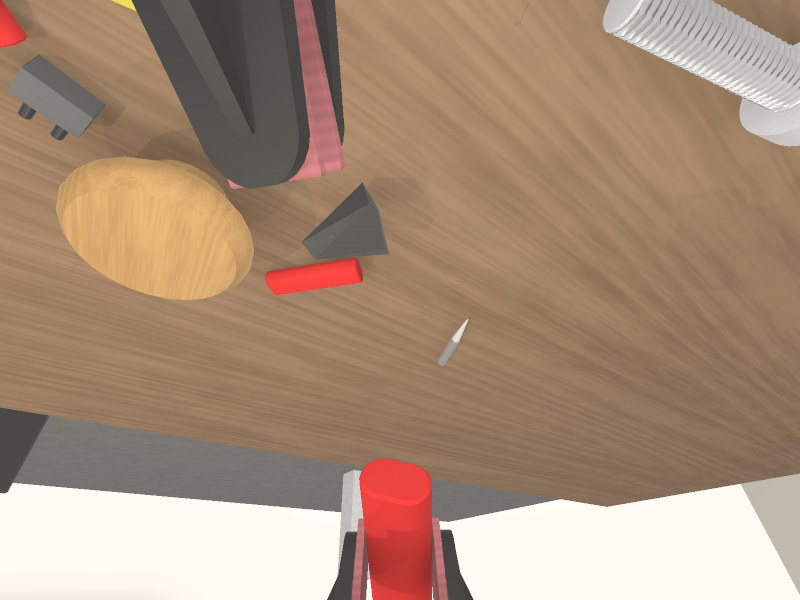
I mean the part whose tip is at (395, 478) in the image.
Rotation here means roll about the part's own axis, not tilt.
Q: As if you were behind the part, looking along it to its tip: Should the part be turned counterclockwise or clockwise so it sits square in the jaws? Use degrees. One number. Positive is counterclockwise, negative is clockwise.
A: -19
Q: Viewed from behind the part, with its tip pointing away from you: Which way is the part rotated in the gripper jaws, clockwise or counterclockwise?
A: Counterclockwise
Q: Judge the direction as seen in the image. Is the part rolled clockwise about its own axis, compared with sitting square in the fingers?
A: Yes
